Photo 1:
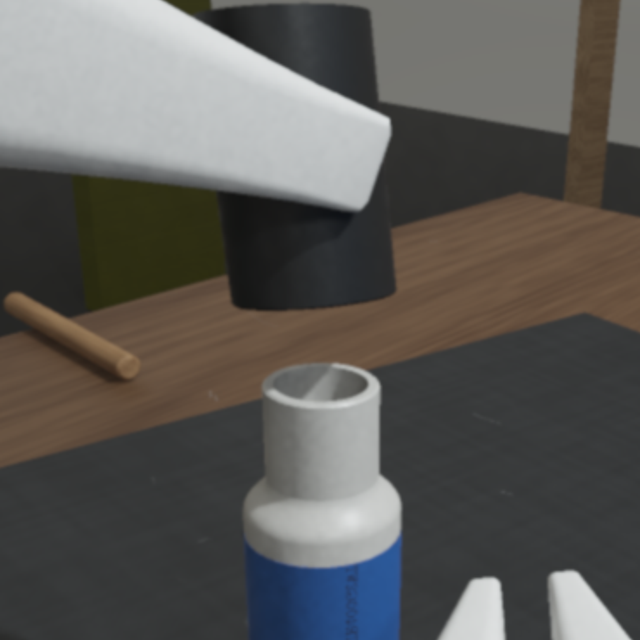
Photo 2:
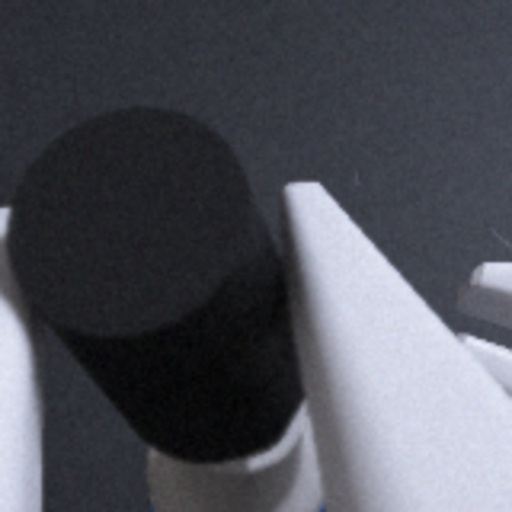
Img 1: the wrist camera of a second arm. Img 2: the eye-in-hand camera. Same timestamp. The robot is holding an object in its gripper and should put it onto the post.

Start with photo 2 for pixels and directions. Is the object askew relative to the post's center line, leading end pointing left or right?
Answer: Right

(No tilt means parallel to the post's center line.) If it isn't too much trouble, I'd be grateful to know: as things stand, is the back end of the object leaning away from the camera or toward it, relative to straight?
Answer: Toward

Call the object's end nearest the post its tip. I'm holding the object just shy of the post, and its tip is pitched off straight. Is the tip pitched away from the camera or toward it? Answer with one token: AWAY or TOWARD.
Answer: AWAY

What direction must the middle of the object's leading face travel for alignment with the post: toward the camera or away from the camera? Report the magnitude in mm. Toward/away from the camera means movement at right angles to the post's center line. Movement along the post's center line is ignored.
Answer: Away, 0.1 mm

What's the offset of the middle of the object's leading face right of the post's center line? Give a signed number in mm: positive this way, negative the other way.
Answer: -2.3

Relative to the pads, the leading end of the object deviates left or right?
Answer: Right

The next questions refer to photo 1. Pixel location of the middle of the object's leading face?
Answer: (315, 298)

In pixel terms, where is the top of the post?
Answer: (321, 383)

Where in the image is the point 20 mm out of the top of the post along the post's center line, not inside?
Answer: (319, 220)

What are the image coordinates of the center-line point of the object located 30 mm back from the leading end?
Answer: (284, 30)

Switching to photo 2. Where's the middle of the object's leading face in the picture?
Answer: (213, 363)

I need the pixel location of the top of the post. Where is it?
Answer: (237, 404)

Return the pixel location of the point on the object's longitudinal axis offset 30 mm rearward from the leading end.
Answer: (131, 225)

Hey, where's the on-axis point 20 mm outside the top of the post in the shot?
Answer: (237, 314)

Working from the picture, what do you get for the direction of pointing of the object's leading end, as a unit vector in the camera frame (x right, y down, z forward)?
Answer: [0.22, 0.54, 0.81]

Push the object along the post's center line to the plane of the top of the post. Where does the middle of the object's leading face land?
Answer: (214, 405)

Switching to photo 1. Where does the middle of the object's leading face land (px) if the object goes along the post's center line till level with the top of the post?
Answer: (316, 376)
